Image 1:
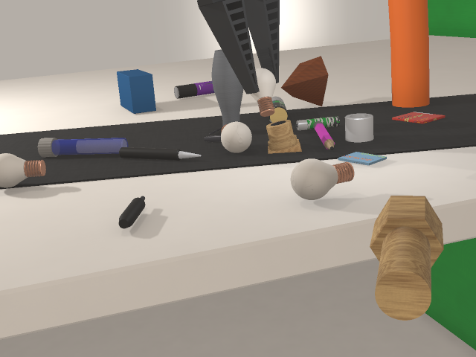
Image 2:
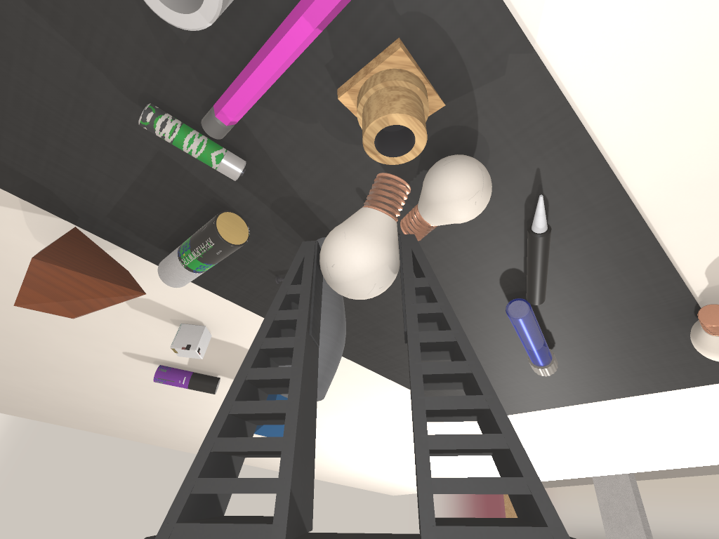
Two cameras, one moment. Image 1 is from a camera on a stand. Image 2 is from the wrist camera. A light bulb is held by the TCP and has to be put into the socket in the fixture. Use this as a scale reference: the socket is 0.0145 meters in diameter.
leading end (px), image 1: (267, 113)
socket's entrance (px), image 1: (278, 123)
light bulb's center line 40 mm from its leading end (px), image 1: (258, 75)
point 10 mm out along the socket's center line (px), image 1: (275, 112)
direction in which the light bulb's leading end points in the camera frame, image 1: [0.20, 0.93, -0.30]
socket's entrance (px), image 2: (394, 141)
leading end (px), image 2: (394, 182)
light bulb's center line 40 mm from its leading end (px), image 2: (349, 282)
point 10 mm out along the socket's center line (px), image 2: (396, 162)
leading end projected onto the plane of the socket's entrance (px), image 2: (392, 162)
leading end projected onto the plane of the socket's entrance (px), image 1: (270, 123)
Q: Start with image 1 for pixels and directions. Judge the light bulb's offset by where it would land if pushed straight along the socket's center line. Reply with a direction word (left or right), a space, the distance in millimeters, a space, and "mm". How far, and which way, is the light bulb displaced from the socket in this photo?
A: left 7.2 mm
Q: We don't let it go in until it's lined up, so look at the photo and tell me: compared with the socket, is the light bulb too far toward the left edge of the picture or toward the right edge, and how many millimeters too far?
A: Toward the left edge, 7.2 mm
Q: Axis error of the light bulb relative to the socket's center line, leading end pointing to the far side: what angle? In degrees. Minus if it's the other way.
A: -33
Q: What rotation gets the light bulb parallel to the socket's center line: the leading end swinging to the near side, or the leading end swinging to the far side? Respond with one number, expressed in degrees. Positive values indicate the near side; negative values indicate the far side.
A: -33
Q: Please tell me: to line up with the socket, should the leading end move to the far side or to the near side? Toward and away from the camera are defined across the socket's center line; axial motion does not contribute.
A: near side
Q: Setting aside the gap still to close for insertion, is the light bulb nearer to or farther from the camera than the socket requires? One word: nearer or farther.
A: farther
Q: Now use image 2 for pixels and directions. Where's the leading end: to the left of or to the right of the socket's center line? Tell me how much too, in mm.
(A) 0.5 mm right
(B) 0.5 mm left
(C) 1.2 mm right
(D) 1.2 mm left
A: D
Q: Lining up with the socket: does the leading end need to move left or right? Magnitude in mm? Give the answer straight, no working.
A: right, 1.2 mm
